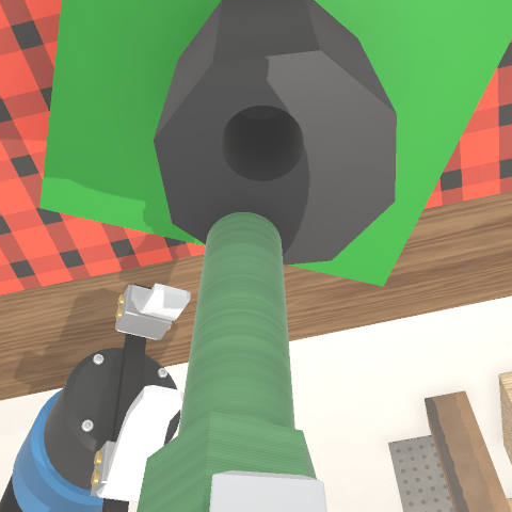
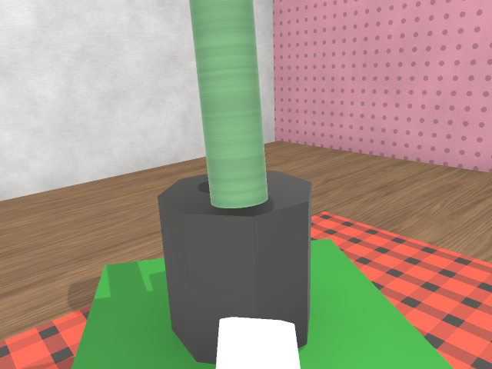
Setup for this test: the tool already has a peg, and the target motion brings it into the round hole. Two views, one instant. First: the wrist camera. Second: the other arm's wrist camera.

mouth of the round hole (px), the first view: (262, 144)
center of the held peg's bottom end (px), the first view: (243, 245)
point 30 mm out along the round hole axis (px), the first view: (264, 196)
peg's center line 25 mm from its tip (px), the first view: (242, 289)
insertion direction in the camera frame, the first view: [-0.01, -0.56, 0.83]
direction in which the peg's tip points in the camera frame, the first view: [0.00, -0.48, 0.88]
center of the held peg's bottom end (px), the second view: (239, 200)
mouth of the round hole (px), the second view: (220, 186)
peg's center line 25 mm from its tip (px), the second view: (234, 140)
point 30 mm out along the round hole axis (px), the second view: (217, 126)
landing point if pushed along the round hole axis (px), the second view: (239, 207)
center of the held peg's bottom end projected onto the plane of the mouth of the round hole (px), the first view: (243, 239)
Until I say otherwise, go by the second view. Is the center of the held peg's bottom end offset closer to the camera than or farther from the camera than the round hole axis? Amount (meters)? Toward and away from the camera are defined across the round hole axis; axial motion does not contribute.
0.033 m closer
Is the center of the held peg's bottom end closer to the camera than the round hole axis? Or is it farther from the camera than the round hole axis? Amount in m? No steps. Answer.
0.033 m closer
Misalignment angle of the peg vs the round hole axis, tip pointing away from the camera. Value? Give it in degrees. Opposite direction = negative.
-5
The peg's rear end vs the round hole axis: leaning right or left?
left
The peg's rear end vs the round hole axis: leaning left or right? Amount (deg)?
3° left
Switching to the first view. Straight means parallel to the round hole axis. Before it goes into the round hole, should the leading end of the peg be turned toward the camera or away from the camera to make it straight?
toward
